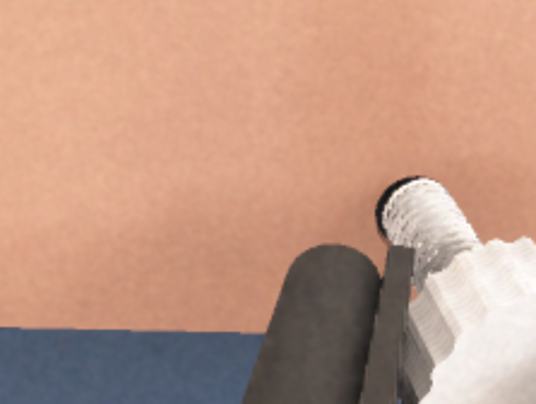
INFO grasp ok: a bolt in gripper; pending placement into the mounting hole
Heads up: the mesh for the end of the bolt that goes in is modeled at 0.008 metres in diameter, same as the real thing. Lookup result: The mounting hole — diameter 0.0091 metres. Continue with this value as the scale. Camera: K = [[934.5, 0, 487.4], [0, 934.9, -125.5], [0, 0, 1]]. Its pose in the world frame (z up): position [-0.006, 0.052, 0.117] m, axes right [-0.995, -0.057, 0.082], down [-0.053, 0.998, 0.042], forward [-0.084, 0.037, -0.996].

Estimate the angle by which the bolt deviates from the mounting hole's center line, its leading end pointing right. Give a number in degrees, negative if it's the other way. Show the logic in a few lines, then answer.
Leading end at [415, 210]
20 mm back along its center line: [489, 332]
If it were straight, that would be at [417, 299]
The difference has a component of 72.5 px right
At about 11.11 px/mm, that's 72.5 / 11.11 = 6.5 mm
Its rear end leans asin(6.5 / 20) = 19° that way, so its leading end points left
Answer: -19
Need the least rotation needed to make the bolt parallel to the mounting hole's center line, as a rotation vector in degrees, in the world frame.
[11, 20, 0]
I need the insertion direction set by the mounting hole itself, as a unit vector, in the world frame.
[0.00, 0.00, -1.00]
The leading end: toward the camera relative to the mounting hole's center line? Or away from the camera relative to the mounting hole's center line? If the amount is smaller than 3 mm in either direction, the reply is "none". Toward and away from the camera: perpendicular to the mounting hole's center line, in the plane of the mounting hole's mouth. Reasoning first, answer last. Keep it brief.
Leading end at [415, 210], mounting hole at [415, 216]
Gap along the axis ≈ 1.5 mm
Pushed straight in, it lands at [415, 204]
Its miss has a component of 11.5 px toward the camera
Scale that way ≈ 8.8 px/mm
Offset = 11.5 / 8.8 = 1.3 mm
Answer: none
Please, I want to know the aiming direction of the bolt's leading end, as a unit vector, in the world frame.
[0.34, -0.18, -0.92]
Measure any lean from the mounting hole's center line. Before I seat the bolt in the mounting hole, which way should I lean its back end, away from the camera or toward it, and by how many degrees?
Toward the camera, by 13 degrees.
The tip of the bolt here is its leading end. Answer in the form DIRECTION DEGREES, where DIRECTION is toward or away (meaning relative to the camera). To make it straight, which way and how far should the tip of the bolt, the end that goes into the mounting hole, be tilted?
away 13
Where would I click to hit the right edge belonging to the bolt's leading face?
[448, 201]
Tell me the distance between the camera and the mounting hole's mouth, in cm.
11.2 cm
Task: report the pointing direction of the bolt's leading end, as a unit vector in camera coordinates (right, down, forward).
[-0.40, -0.24, 0.88]
